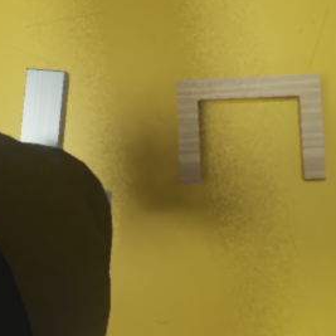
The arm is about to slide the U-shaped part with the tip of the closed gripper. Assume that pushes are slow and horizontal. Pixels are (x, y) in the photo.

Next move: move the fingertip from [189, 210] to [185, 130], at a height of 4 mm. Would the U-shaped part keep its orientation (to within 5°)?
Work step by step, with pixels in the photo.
In the photo, it goes mostly up.
The center of mass is at [248, 115].
The push's line passes left of the center of mass.
Pushing up, left of the center of mass, turns it clockwise.
Answer: No
